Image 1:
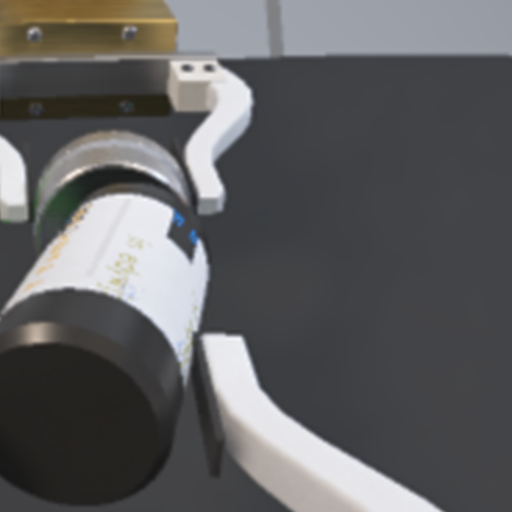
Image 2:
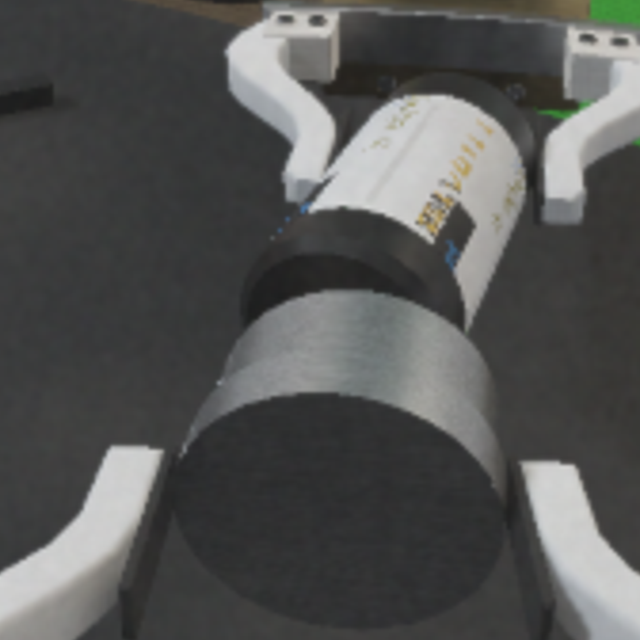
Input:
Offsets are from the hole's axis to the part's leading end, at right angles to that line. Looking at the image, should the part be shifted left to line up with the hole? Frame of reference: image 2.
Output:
No
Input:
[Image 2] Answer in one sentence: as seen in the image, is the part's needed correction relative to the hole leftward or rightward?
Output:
Its needed correction is rightward.
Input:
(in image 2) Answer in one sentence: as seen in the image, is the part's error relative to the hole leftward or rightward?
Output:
Its error is leftward.
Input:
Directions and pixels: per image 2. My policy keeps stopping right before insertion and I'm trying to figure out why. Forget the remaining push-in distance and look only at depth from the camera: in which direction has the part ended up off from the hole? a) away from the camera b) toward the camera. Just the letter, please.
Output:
b
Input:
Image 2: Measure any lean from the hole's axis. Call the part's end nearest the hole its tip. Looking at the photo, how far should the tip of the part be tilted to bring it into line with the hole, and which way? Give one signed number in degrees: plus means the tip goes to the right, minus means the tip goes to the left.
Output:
11.8°
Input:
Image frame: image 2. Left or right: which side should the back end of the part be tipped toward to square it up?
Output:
Left
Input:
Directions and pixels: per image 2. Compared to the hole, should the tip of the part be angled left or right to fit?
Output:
Right.
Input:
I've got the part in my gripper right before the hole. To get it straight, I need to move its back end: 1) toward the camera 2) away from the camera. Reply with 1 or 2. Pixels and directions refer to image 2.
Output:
2
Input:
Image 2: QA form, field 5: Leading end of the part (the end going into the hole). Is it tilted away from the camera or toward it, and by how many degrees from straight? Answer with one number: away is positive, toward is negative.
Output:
2.3°
